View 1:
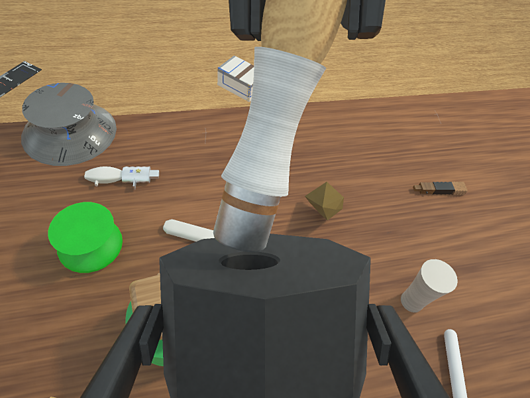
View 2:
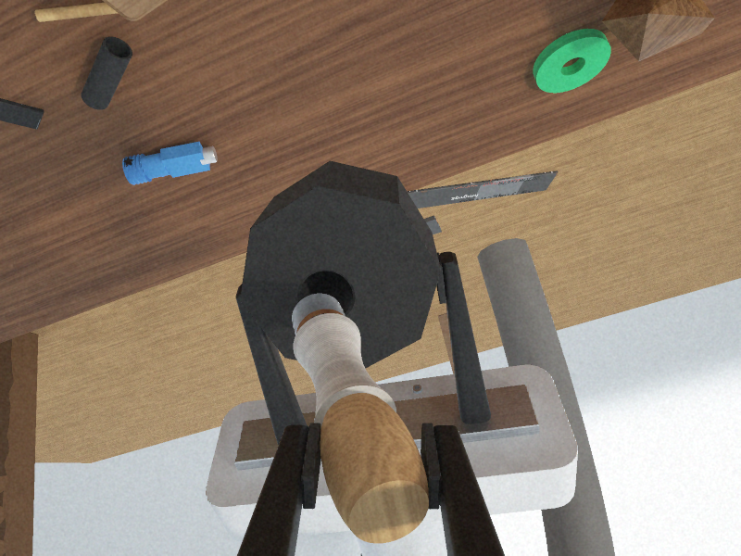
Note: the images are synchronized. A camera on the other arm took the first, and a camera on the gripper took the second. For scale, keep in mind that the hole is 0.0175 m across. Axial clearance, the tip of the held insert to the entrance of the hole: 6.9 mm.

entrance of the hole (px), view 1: (249, 260)
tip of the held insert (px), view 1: (239, 240)
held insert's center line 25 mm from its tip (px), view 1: (261, 160)
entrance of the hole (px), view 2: (326, 296)
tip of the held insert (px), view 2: (317, 315)
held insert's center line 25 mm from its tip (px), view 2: (332, 356)
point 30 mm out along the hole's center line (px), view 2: (315, 340)
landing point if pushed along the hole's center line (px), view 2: (319, 306)
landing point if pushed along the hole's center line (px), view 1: (239, 263)
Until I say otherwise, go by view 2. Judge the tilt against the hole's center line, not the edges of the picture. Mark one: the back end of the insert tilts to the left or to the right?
right
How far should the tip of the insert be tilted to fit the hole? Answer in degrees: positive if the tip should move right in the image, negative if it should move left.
+16°
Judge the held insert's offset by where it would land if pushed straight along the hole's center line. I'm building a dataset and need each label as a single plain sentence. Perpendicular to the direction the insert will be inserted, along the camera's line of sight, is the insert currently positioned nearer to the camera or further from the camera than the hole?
It is positioned further from the camera.
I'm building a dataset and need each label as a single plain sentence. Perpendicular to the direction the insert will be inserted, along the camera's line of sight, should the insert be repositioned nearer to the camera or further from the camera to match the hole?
It should be repositioned nearer to the camera.
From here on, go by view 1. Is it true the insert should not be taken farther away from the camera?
No
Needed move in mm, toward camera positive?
-3 mm
